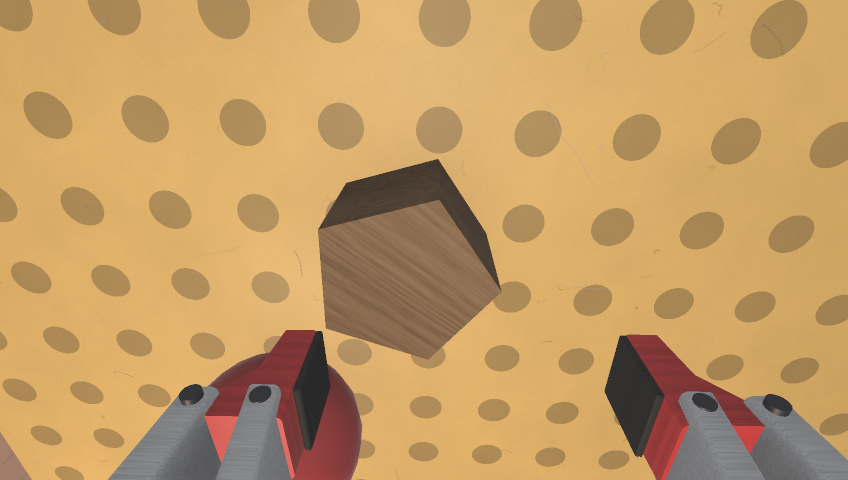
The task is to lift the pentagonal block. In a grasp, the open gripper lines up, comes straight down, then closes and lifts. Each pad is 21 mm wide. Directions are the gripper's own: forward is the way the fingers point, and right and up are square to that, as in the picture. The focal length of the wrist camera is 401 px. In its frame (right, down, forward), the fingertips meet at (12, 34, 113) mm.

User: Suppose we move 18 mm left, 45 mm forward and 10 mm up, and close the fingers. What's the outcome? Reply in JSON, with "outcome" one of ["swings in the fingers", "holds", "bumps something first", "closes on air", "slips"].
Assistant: {"outcome": "holds"}

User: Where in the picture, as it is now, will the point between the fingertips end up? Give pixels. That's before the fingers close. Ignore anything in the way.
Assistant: (410, 252)

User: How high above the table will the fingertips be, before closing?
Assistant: 21 mm

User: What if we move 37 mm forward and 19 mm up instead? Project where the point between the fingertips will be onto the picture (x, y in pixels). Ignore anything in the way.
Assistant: (462, 241)

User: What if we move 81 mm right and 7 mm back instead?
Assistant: (779, 384)

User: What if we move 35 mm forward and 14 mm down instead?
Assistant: (459, 323)
